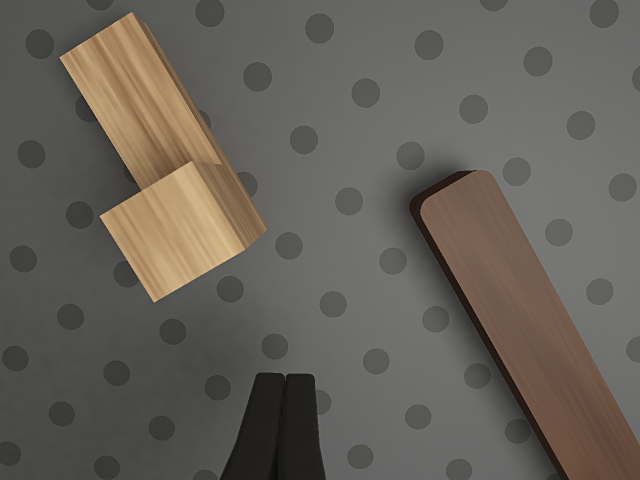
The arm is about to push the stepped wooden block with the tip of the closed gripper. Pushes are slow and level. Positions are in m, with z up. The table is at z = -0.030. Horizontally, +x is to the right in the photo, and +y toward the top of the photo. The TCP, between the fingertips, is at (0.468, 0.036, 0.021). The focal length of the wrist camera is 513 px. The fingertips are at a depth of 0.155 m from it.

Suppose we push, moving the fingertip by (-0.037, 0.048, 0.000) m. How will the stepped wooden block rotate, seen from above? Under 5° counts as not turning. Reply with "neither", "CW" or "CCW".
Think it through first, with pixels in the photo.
The push goes from (285, 399) to (158, 241).
In the photo, it goes mostly up.
The center of mass is at (179, 179). Projected to the push's height, it's at (150, 179).
The push's line passes left of the center of mass.
Pushing up, left of the center of mass, turns it clockwise.
Answer: CW

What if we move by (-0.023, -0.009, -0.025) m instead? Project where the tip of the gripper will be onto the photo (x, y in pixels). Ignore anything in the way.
(226, 391)

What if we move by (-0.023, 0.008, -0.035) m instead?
(231, 336)
